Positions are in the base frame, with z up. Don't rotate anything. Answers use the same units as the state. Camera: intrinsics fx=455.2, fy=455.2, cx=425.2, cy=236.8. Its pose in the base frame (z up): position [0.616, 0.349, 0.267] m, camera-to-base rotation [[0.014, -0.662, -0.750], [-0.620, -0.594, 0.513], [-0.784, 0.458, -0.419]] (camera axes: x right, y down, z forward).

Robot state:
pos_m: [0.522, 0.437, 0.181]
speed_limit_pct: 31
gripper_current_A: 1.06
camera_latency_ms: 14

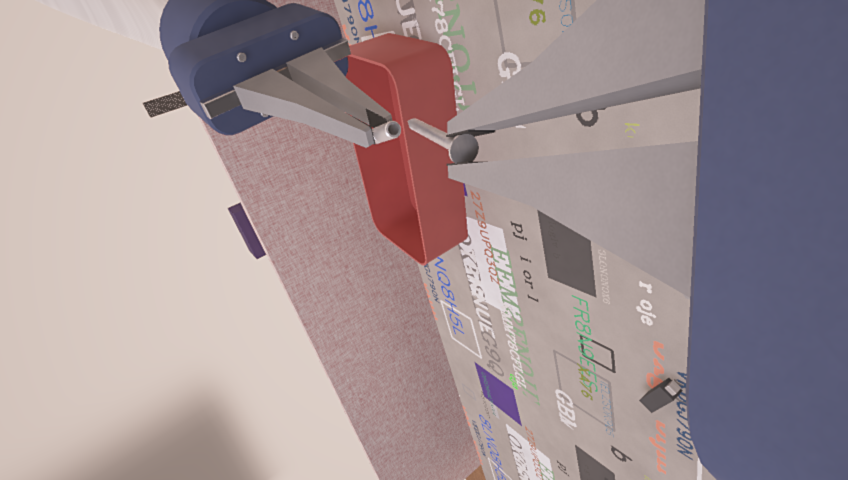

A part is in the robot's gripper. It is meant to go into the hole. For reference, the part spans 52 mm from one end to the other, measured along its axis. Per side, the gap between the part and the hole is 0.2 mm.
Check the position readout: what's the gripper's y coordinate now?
0.437
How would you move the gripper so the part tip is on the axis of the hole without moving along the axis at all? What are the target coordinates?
[0.521, 0.437, 0.185]
